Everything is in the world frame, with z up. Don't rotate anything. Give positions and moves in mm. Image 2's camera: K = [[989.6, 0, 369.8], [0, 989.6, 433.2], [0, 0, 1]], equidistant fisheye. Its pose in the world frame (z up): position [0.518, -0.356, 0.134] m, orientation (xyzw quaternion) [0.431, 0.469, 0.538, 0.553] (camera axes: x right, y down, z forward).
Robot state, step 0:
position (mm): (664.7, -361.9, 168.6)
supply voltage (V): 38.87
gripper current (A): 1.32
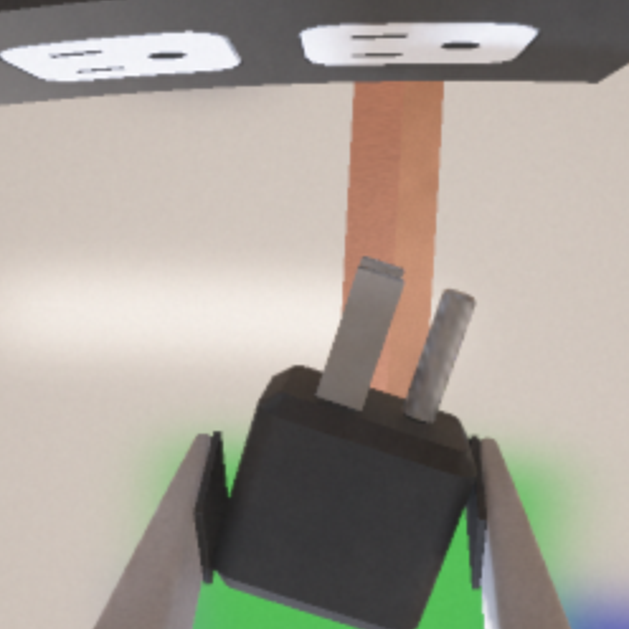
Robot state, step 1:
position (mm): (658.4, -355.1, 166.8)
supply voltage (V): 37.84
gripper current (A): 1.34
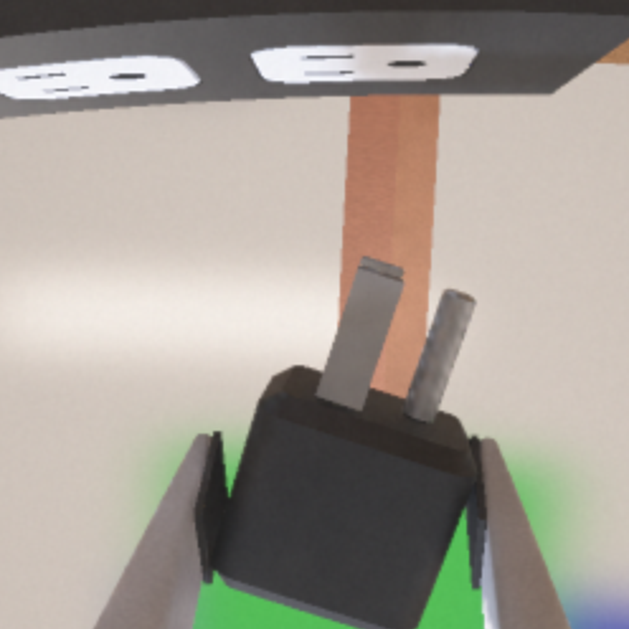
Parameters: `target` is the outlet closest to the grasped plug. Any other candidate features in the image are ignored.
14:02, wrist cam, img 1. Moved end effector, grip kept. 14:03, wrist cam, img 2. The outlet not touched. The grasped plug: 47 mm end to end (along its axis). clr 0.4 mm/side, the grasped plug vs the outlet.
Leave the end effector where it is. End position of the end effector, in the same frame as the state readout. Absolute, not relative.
(658.4, -355.1, 166.8)
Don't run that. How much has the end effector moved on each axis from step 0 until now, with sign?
(-6.3, 6.8, -1.8)
